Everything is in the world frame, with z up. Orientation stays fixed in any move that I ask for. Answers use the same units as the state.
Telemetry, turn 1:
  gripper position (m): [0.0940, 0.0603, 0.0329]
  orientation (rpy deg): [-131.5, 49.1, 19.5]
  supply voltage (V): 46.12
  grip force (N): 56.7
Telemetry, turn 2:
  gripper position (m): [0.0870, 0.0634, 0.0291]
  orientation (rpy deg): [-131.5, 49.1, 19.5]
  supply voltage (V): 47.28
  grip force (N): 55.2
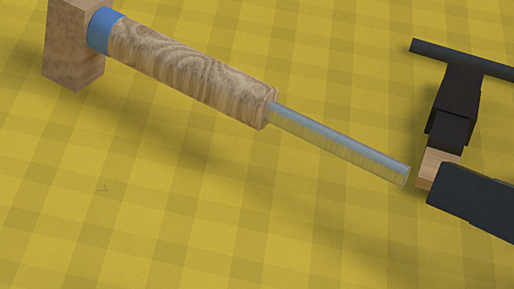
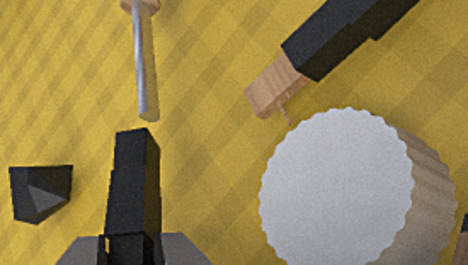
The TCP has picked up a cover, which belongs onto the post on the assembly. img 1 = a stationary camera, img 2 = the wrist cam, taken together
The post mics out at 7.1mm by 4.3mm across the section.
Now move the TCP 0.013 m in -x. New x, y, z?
[0.0740, 0.0634, 0.0291]
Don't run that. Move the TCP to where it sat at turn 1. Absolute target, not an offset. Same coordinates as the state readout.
[0.0940, 0.0603, 0.0329]
